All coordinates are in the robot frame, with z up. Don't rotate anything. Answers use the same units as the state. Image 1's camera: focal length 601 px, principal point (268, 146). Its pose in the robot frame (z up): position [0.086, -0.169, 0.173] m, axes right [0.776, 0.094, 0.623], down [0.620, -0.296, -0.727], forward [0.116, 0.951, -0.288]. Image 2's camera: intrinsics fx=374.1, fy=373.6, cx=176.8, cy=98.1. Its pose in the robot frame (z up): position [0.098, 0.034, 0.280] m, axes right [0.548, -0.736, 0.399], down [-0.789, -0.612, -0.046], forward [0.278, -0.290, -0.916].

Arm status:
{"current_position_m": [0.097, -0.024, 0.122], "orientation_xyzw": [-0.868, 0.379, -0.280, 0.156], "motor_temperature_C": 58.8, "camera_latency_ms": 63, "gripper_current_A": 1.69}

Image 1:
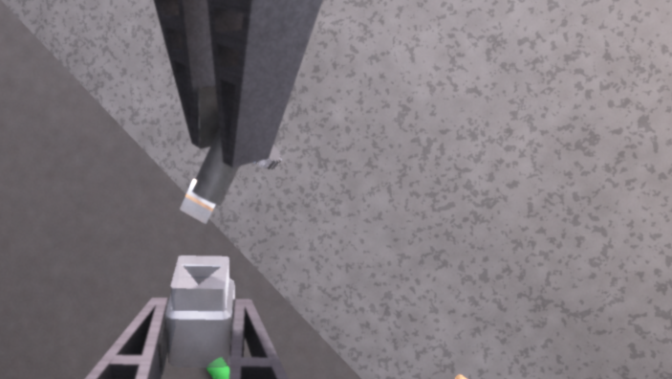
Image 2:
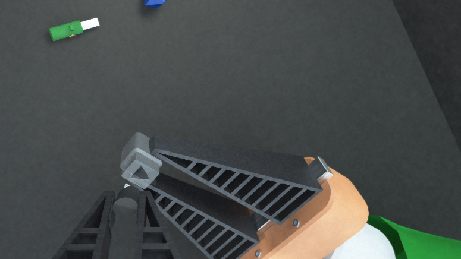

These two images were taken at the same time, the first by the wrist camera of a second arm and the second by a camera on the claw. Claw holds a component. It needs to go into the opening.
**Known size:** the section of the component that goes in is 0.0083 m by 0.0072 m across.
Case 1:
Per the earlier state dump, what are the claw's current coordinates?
[0.097, -0.024, 0.122]
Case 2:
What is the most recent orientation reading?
[-0.868, 0.379, -0.280, 0.156]
